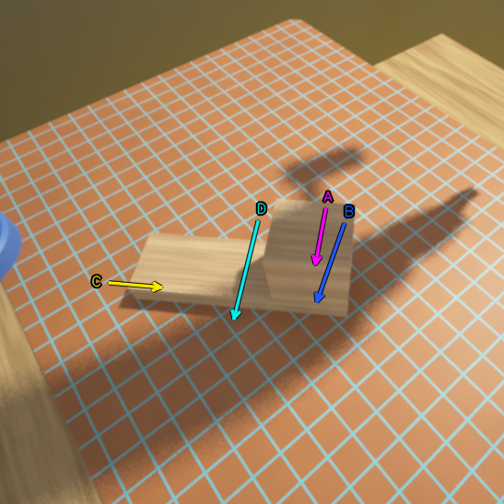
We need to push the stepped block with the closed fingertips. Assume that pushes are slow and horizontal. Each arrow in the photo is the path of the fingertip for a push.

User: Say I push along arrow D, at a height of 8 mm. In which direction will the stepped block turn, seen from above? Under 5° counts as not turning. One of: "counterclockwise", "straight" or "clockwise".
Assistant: counterclockwise

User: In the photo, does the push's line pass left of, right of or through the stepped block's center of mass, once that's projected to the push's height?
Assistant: Left of it

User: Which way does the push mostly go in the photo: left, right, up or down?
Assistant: down

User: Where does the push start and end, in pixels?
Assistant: From (258, 221) to (234, 318)
